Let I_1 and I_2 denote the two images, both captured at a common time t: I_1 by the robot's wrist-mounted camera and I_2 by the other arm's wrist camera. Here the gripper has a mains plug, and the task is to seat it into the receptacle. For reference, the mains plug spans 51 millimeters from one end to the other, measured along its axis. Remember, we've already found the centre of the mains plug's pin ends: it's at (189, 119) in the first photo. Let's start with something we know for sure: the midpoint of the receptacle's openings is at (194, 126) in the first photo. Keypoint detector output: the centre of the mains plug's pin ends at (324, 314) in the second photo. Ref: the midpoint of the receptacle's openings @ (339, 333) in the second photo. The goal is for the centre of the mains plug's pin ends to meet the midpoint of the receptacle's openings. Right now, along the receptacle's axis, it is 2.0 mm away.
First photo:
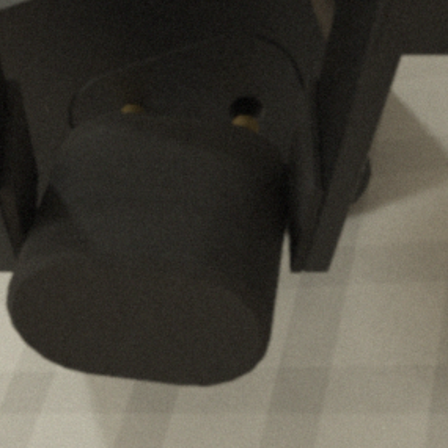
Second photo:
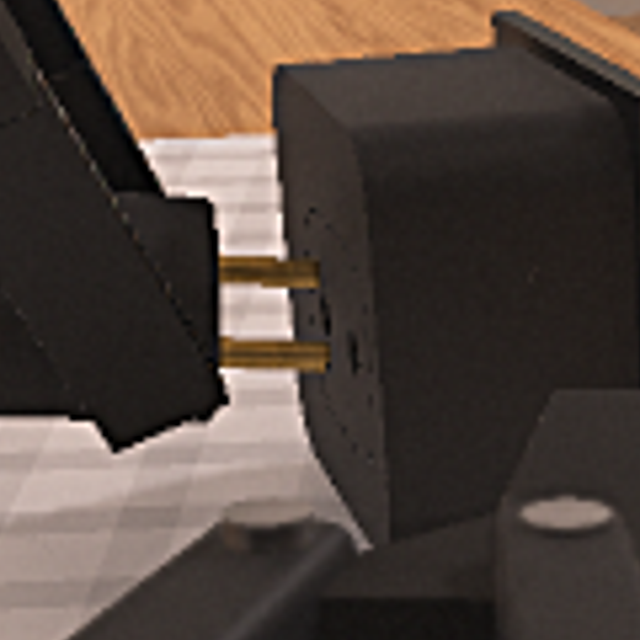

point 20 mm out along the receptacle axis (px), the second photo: (200, 351)
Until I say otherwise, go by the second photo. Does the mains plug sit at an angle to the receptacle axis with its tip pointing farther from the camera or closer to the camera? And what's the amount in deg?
closer, 4°
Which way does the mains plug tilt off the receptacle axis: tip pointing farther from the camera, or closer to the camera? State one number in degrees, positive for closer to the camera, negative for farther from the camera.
4
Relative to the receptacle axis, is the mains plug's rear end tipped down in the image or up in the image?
up
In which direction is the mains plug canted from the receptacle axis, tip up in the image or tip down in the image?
down
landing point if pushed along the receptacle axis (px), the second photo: (337, 313)
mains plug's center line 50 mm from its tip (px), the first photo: (136, 321)
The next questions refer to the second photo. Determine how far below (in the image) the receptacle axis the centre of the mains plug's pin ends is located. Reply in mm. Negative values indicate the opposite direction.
-3.0
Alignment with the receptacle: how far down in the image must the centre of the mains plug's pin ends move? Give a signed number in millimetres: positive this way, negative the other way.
3.0
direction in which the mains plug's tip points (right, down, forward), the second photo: [0.97, 0.01, 0.25]
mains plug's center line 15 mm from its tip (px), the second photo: (218, 310)
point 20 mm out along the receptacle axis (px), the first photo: (196, 205)
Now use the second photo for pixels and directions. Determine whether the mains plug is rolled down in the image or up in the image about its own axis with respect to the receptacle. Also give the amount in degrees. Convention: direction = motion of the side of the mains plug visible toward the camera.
down, 22°
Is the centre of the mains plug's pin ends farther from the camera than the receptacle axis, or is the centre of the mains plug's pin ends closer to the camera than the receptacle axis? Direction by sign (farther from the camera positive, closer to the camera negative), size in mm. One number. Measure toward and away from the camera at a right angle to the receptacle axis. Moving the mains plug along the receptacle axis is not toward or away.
-1.2
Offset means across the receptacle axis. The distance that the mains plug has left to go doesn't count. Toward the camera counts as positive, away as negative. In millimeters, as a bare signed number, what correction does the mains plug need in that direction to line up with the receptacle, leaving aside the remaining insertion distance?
-1.2
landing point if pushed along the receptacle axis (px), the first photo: (189, 112)
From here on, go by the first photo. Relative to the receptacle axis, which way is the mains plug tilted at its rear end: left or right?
left
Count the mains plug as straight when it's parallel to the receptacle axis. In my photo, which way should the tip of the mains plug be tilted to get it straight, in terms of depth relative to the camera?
Toward the camera
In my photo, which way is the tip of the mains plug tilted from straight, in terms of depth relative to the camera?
Away from the camera
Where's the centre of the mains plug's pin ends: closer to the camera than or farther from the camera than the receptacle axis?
closer
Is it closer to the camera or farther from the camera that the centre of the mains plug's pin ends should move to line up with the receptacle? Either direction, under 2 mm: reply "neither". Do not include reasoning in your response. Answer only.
farther
